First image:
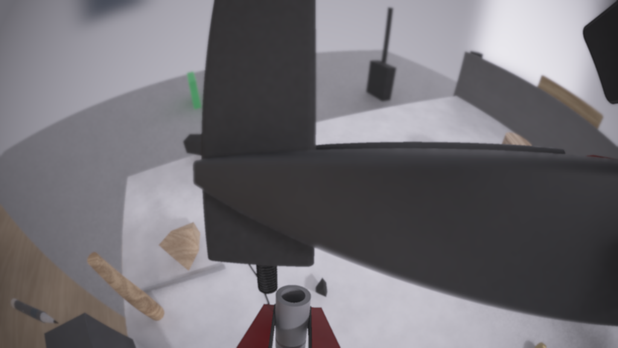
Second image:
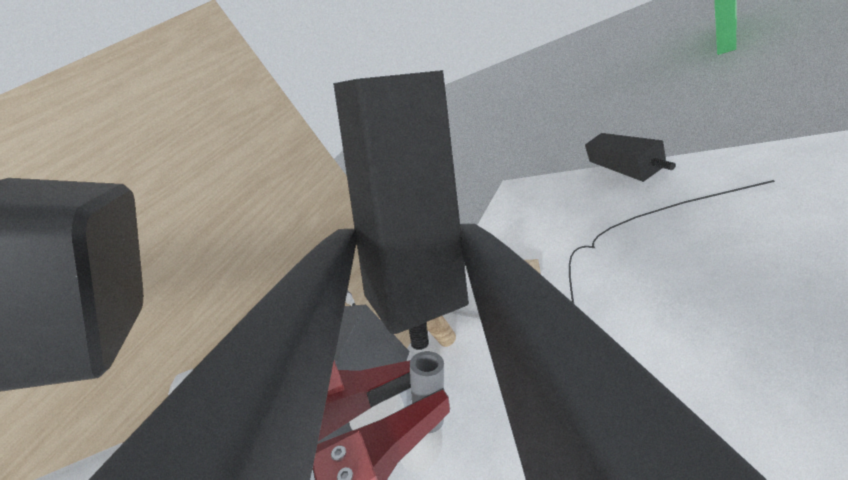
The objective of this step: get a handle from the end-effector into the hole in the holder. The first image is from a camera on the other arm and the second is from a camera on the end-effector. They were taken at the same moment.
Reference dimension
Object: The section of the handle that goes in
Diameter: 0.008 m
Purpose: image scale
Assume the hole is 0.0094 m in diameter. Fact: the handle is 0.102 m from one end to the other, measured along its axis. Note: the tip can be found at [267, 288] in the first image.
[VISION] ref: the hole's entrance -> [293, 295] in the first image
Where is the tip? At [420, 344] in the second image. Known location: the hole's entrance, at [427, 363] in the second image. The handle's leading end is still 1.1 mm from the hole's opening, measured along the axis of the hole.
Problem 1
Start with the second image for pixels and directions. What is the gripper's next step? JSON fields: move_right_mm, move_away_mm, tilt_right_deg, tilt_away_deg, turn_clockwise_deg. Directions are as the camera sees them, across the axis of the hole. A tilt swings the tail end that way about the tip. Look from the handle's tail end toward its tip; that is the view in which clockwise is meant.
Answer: {"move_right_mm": 2.6, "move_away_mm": -9.9, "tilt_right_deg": 4, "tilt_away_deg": 0, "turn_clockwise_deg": 0}
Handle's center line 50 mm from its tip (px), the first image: [263, 160]
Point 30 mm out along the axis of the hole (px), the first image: [297, 224]
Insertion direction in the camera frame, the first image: [-0.07, 0.98, 0.20]
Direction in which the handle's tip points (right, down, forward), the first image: [-0.04, 0.96, 0.27]
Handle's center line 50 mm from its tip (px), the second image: [406, 235]
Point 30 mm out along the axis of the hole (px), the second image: [425, 299]
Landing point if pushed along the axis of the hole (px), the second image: [420, 346]
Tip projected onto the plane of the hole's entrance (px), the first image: [267, 290]
